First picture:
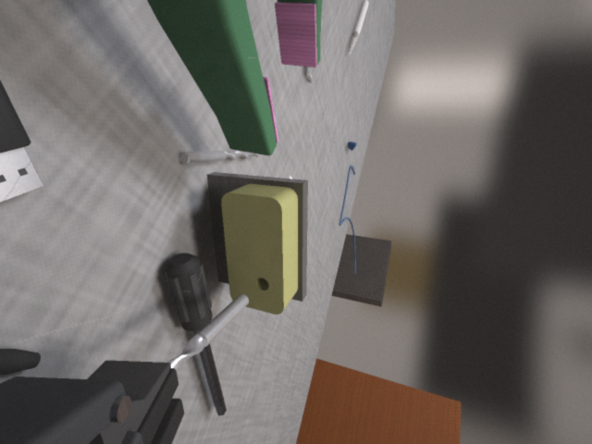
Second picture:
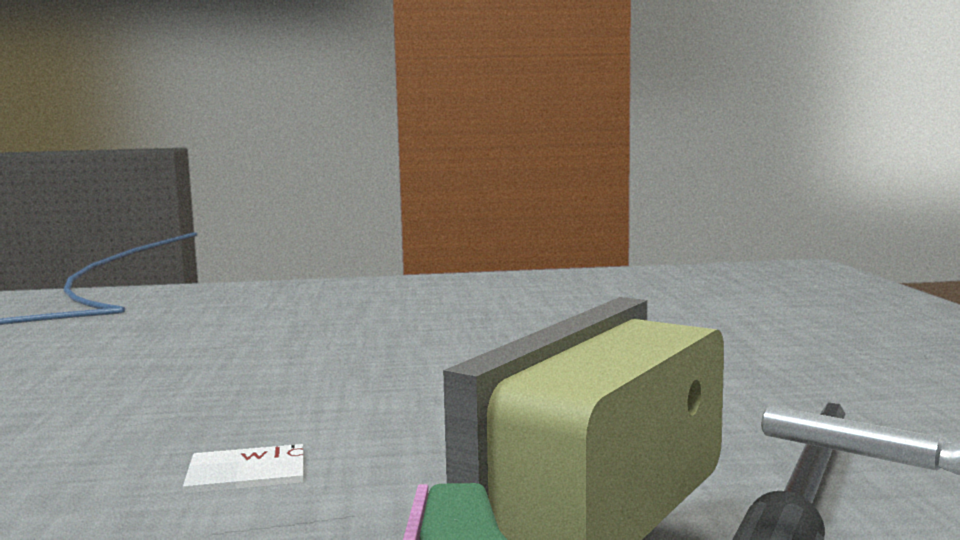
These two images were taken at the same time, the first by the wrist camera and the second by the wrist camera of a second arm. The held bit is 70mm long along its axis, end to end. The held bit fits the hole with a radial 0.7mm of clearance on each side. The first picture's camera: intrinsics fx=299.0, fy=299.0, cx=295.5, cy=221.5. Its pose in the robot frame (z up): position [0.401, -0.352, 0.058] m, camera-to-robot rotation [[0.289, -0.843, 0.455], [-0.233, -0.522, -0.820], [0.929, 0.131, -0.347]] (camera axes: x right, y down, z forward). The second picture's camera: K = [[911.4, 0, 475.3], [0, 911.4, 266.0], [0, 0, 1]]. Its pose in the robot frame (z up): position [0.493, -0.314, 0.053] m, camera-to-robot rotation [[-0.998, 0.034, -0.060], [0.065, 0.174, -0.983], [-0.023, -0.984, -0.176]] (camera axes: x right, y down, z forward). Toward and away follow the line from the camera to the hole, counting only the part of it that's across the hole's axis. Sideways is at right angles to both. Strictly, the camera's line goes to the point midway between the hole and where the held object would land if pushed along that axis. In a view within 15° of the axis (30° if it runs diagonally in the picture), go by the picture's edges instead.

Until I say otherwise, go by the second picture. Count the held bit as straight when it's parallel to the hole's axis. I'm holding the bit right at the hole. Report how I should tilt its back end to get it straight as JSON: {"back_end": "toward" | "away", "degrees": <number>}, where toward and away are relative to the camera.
{"back_end": "away", "degrees": 4}
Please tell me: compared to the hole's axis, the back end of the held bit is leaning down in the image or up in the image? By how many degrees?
Down, 1°
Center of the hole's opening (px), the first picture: (262, 284)
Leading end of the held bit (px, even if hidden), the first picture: (243, 299)
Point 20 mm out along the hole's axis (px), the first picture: (241, 307)
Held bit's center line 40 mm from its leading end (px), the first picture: (184, 356)
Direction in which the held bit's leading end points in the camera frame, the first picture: [0.36, -0.27, 0.89]
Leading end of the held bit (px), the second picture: (765, 420)
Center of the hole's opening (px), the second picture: (694, 397)
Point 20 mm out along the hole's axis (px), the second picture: (794, 414)
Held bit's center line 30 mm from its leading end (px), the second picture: (934, 453)
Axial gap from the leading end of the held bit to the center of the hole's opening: 14.6 mm
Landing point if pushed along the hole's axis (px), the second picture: (694, 407)
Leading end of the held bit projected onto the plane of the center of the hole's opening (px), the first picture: (258, 283)
